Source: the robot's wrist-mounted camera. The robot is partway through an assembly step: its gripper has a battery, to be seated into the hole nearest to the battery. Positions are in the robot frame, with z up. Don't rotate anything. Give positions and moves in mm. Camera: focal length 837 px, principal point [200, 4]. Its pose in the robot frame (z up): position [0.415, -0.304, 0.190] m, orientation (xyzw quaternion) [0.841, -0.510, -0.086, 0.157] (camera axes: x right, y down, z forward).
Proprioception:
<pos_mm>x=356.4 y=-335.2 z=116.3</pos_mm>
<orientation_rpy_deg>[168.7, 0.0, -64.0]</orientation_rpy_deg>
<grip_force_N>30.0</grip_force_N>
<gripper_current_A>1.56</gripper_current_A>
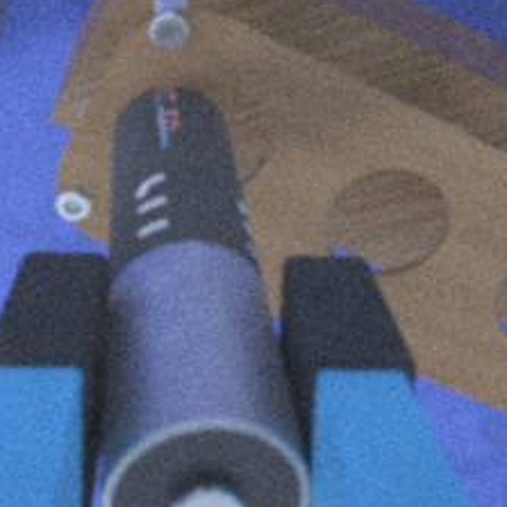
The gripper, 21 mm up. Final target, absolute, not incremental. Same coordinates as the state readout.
x=356.4 y=-335.2 z=137.3
